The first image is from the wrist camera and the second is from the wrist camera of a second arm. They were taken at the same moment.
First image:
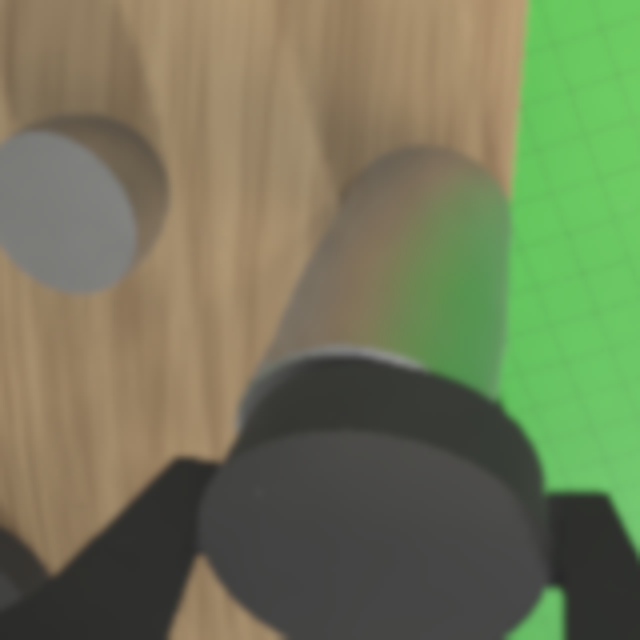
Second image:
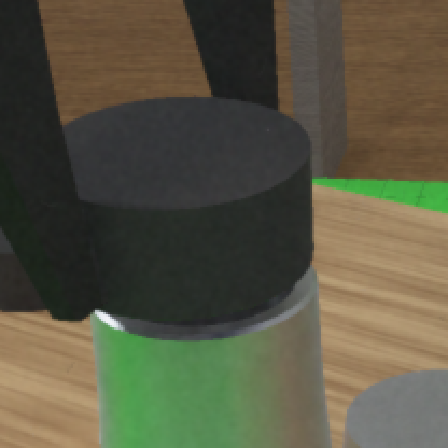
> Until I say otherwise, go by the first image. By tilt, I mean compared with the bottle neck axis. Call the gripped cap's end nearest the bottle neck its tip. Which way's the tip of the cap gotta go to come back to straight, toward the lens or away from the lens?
Toward

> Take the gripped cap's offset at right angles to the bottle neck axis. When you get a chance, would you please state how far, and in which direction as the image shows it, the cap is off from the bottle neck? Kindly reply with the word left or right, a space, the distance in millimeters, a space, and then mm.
right 5.2 mm

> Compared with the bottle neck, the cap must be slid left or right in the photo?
Left
